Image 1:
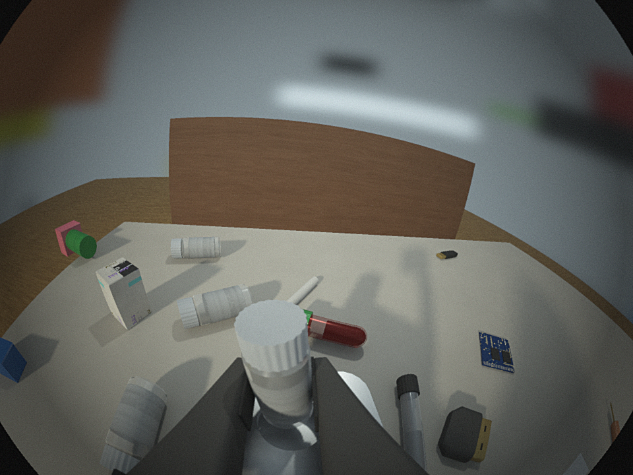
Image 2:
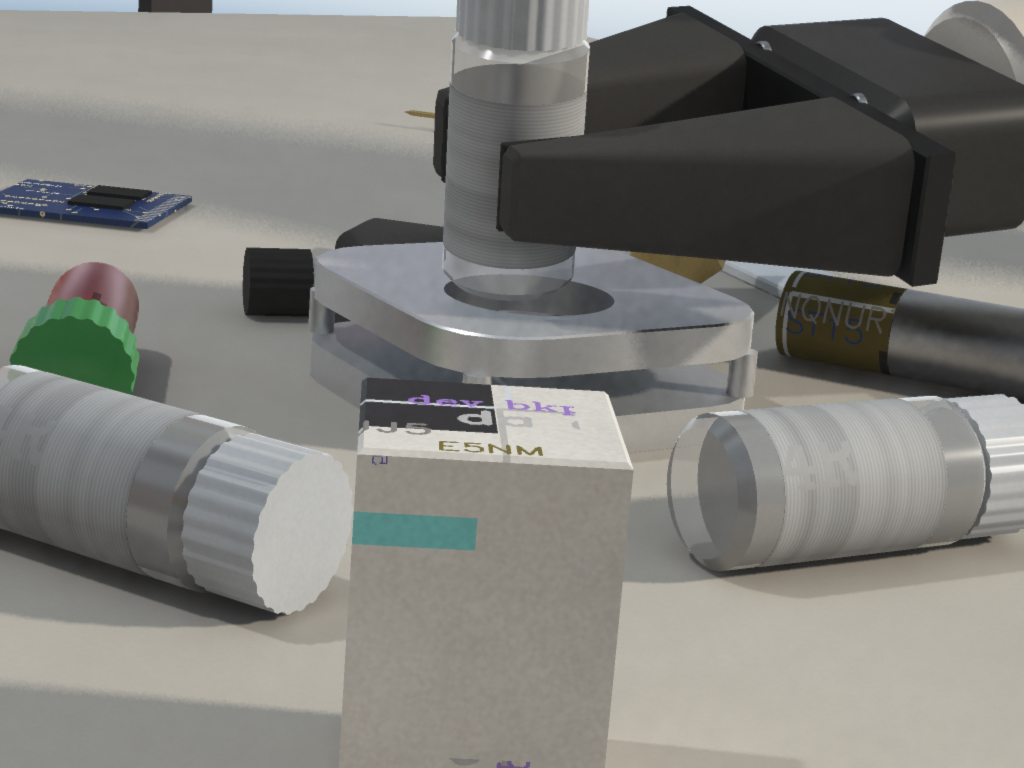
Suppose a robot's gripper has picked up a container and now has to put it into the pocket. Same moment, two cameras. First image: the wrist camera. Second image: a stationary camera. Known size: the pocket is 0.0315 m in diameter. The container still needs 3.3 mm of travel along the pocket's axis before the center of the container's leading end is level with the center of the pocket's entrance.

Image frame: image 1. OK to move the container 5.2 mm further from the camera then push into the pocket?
Not yet. That move goes the wrong way. Tilt the container's upper end 8.4° to the right and 4.2° nearer to the camera, pivoting on its bottom. Shift the container 5.2 mm nearer to the camera. Then push it straight in.
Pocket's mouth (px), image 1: (290, 421)
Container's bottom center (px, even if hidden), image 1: (287, 408)
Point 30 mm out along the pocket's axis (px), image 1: (294, 395)
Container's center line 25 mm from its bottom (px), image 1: (281, 381)
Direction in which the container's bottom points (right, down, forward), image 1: [0.02, 0.95, 0.31]
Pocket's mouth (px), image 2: (529, 294)
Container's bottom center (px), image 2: (507, 279)
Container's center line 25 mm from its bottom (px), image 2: (514, 148)
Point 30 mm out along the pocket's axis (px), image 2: (542, 132)
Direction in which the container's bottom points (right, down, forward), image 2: [-0.05, 0.90, 0.42]
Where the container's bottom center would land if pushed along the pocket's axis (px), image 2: (506, 297)
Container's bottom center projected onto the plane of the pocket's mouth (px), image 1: (287, 411)
